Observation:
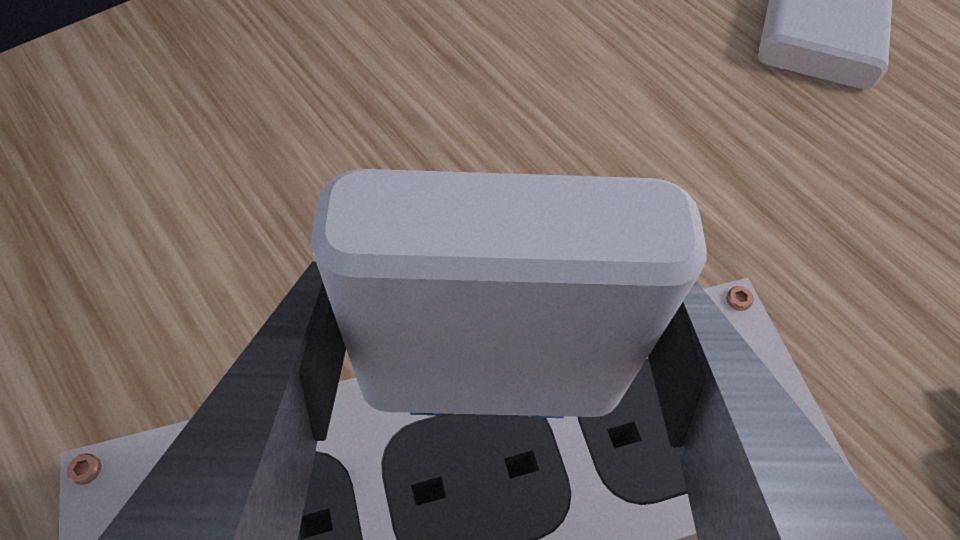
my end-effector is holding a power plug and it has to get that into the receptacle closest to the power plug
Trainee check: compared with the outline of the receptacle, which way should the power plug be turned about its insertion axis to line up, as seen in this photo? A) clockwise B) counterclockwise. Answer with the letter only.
B
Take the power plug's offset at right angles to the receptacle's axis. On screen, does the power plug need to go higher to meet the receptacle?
No
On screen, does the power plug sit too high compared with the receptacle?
Yes
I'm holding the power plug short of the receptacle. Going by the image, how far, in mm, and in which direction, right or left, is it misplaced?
1 mm, right
